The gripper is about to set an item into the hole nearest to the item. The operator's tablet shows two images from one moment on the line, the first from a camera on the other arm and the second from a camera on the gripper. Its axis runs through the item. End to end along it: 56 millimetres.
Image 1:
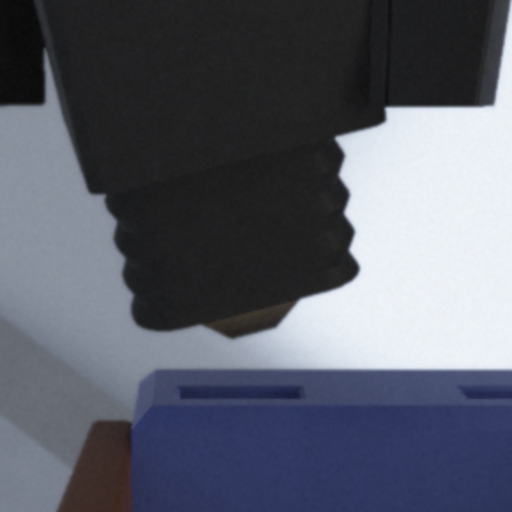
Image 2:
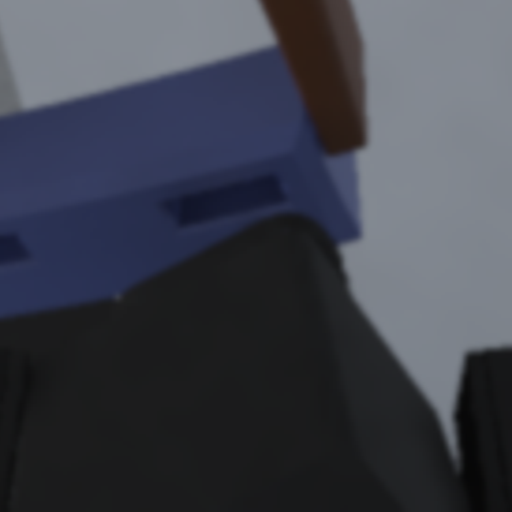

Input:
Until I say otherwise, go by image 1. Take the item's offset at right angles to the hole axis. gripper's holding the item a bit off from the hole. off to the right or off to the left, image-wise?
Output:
to the right
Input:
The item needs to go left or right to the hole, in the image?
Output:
Left
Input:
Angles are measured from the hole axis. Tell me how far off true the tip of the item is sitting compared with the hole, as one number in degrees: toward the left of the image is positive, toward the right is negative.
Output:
-10°
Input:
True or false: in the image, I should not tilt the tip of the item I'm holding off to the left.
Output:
False
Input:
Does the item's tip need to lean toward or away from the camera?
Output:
It needs to lean toward the camera.
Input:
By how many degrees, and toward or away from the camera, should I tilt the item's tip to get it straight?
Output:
16 degrees, toward the camera.
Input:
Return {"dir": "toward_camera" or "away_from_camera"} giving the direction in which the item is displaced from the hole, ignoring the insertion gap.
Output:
{"dir": "away_from_camera"}
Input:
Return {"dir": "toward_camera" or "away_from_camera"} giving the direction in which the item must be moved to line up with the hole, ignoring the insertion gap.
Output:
{"dir": "toward_camera"}
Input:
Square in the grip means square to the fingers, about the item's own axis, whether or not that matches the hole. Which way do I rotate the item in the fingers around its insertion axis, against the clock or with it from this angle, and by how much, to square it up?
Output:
With the clock, 31°
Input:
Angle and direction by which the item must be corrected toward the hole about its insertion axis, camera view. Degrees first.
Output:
9° clockwise
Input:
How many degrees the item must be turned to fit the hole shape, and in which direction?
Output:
9° clockwise
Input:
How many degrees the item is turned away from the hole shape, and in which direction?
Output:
9° counterclockwise
